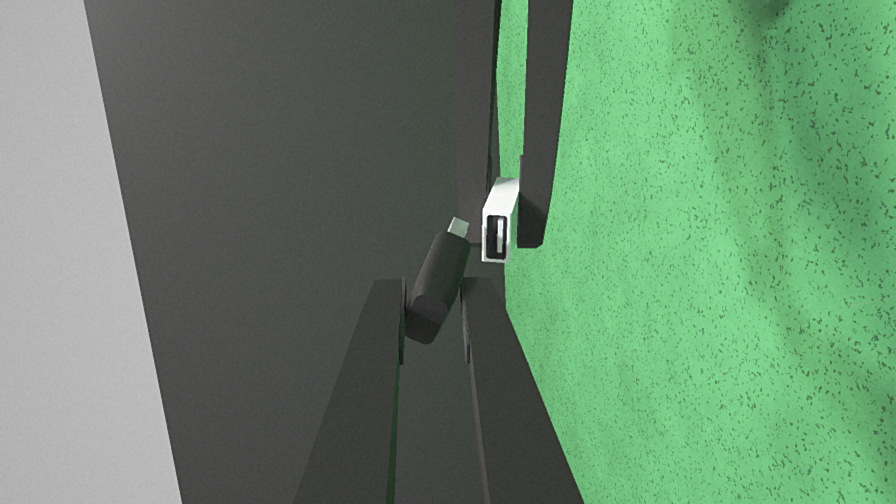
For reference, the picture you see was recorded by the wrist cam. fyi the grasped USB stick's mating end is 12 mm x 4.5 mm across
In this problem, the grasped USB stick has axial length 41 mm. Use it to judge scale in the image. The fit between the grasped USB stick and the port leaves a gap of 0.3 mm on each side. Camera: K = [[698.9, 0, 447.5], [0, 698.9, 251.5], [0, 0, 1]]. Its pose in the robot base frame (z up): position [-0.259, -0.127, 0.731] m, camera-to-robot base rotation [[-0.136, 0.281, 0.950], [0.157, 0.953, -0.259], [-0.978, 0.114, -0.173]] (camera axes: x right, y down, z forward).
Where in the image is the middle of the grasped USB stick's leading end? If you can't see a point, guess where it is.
(453, 237)
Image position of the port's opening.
(496, 237)
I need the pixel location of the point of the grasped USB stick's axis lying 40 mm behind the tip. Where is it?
(425, 318)
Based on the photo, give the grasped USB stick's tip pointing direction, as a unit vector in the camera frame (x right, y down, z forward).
[0.17, -0.48, 0.86]
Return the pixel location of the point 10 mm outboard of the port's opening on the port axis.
(491, 251)
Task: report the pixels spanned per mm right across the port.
3.6
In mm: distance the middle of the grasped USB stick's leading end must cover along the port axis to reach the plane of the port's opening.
3.2 mm
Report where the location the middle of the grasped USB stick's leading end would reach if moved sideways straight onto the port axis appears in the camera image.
(495, 241)
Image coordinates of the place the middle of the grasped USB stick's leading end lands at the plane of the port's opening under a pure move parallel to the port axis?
(455, 232)
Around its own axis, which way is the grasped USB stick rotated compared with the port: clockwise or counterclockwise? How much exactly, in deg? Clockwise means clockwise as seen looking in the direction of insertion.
Clockwise, 23°
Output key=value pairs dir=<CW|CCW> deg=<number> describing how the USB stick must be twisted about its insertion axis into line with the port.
dir=CCW deg=23
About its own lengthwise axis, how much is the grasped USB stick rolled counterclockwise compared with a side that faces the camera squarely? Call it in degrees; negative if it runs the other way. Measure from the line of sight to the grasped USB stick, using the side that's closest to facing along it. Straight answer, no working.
-5
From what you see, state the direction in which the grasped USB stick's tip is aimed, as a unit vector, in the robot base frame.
[0.66, -0.65, -0.37]
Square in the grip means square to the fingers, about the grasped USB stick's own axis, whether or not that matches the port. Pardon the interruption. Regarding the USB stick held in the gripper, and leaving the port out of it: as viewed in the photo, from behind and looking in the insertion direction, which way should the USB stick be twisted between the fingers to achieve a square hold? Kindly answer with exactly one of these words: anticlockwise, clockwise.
anticlockwise
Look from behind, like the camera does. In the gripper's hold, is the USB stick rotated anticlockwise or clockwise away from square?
It's rotated clockwise by 22 degrees.
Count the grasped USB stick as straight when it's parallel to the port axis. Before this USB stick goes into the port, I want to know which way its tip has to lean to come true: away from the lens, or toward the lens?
Away from the lens
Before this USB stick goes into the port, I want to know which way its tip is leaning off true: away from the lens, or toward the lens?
Toward the lens
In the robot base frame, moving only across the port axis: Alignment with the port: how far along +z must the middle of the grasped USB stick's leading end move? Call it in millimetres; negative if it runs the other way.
-10.6
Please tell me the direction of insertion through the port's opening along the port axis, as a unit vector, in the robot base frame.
[0.72, -0.58, -0.39]
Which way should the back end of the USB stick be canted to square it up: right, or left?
It should be canted left.
